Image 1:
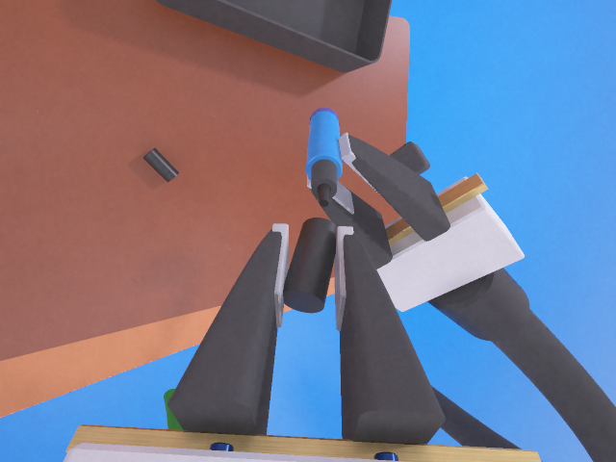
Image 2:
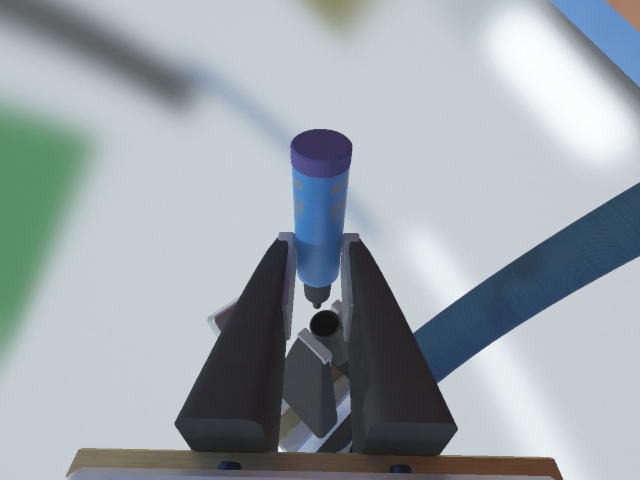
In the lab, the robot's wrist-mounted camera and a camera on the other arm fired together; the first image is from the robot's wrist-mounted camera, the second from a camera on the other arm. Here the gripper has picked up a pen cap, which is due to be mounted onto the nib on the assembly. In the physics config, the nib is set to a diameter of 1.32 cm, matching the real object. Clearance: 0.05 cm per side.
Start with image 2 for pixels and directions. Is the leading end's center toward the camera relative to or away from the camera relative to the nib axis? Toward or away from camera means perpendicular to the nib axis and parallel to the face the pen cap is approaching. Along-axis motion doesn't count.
Toward
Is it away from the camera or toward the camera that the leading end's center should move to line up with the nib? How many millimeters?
Away, 2.5 mm
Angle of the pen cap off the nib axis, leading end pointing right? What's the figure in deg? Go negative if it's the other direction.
-14
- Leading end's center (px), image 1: (321, 230)
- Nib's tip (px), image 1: (324, 203)
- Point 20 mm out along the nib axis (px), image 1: (324, 234)
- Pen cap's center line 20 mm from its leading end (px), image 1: (310, 270)
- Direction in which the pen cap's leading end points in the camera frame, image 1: [0.23, -0.75, 0.62]
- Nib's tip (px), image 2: (316, 305)
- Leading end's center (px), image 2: (324, 323)
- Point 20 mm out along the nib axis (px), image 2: (316, 326)
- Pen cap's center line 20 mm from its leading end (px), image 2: (332, 341)
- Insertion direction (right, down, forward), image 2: [0.02, -0.69, -0.72]
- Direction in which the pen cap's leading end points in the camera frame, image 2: [-0.23, -0.66, -0.71]
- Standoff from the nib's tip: 12.0 mm
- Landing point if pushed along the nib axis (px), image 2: (325, 310)
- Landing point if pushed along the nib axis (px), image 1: (321, 212)
